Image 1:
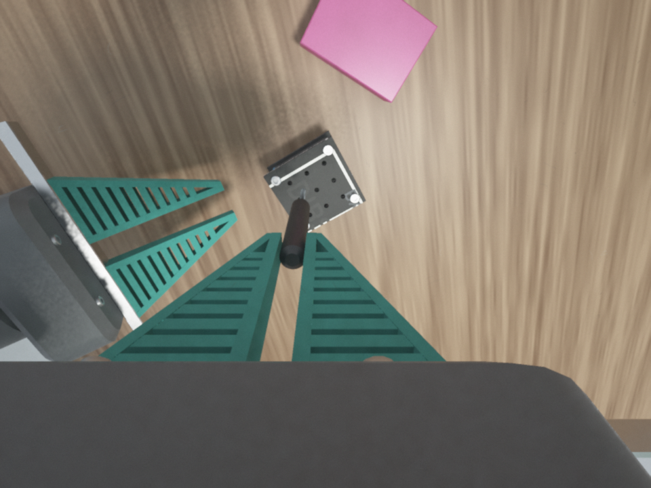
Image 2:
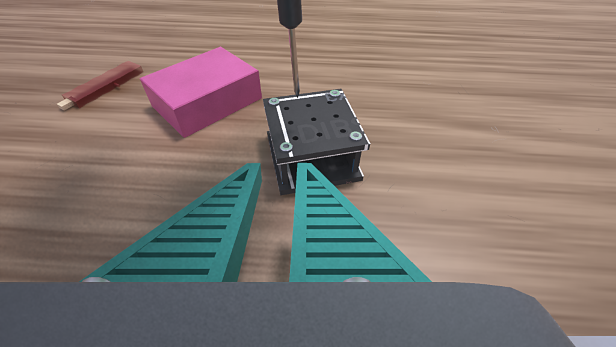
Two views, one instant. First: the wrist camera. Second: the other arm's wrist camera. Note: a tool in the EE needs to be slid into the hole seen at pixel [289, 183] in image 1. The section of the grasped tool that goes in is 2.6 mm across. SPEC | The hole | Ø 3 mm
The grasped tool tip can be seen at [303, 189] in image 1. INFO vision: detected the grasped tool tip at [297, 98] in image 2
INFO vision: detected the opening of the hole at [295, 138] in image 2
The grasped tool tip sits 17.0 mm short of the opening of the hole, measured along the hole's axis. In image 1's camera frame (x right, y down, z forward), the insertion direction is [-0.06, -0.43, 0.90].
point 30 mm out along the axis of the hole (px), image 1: [287, 198]
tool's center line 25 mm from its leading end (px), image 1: [301, 201]
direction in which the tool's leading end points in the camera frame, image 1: [-0.02, -0.39, 0.92]
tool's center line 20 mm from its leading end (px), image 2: [294, 57]
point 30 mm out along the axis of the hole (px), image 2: [293, 83]
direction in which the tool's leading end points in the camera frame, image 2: [0.05, 0.64, 0.77]
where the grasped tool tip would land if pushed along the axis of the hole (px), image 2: [298, 126]
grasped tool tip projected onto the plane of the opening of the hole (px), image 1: [303, 180]

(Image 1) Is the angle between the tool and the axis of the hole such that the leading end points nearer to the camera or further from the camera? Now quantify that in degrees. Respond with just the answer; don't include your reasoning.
2° further

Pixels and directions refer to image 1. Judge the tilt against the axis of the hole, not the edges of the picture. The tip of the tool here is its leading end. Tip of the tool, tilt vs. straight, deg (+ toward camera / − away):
-2°

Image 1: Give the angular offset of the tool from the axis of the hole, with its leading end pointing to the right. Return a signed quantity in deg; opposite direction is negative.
+2

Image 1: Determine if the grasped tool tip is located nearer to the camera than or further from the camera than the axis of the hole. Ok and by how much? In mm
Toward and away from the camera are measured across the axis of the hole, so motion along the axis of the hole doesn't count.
2.0 mm nearer

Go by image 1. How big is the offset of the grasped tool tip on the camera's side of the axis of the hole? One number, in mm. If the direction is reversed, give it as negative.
+2.0

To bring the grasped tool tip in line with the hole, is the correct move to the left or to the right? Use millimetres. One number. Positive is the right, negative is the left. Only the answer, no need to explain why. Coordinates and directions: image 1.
-8.2
